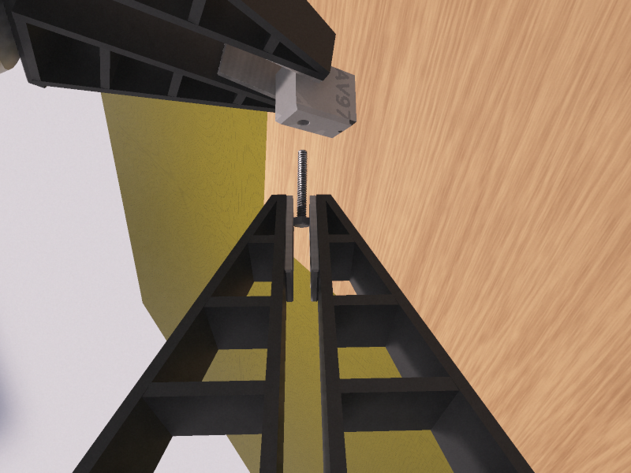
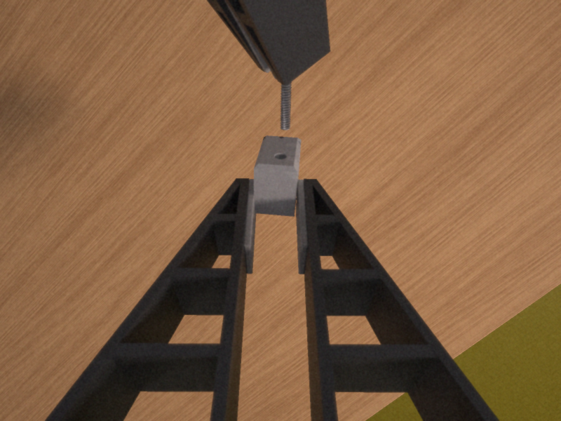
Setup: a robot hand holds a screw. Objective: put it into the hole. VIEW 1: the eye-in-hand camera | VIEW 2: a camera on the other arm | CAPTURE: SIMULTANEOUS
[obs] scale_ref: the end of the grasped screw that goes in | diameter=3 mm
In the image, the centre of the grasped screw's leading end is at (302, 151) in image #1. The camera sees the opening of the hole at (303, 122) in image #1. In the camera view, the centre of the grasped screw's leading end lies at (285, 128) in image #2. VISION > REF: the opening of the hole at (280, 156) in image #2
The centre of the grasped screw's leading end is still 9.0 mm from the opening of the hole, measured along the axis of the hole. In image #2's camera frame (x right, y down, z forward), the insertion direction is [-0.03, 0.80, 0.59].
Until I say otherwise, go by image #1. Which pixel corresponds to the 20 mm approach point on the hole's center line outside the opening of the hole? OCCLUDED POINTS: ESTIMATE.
(304, 184)
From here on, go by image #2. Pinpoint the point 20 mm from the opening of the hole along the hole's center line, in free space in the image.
(283, 90)
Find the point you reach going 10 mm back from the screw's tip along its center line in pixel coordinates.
(286, 94)
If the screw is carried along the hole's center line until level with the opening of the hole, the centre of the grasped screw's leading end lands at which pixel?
(283, 156)
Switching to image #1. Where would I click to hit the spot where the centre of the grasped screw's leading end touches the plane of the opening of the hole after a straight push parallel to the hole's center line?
(302, 124)
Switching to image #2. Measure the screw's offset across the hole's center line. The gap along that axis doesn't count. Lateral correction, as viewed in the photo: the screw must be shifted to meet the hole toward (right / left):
Left
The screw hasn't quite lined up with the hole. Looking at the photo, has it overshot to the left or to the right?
It has overshot to the right.
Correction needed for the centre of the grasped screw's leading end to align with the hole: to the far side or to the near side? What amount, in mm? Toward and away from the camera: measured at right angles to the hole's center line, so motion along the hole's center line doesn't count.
Near side, 0.1 mm
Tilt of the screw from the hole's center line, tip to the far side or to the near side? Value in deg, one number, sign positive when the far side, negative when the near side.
2
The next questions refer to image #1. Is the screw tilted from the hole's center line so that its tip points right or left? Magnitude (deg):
Right, 1°
